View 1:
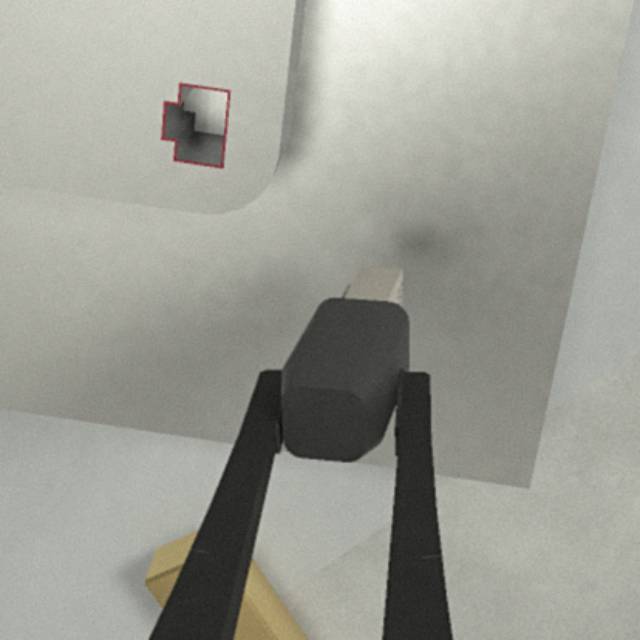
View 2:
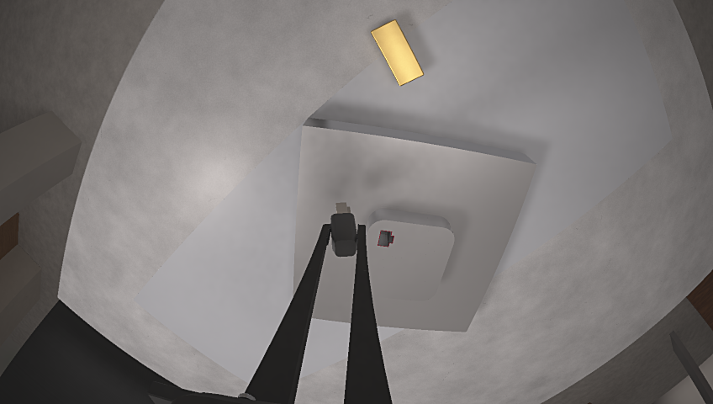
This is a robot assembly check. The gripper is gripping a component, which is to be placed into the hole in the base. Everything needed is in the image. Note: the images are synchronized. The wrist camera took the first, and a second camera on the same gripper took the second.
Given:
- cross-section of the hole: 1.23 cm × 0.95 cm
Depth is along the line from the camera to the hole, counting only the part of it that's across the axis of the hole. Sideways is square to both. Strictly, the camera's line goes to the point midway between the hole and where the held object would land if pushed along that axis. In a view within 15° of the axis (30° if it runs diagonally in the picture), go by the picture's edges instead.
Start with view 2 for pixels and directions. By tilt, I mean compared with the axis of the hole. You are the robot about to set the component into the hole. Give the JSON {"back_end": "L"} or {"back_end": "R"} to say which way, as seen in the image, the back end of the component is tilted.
{"back_end": "R"}
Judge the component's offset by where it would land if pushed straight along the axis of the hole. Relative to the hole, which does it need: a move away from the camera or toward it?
away
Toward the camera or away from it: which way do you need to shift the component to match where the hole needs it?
Away
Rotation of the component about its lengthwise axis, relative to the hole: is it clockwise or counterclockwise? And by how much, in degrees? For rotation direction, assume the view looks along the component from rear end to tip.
8 deg counterclockwise
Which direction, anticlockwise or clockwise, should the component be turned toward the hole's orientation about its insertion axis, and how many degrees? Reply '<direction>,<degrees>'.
clockwise,8
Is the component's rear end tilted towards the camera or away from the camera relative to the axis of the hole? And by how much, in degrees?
1 deg away
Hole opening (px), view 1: (201, 126)
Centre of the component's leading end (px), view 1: (382, 300)
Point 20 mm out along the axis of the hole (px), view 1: (175, 167)
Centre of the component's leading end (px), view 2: (341, 210)
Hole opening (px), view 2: (384, 238)
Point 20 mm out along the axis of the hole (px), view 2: (385, 255)
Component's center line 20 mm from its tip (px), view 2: (343, 227)
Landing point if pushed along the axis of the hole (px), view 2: (342, 204)
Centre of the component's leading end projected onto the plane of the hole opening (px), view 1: (385, 281)
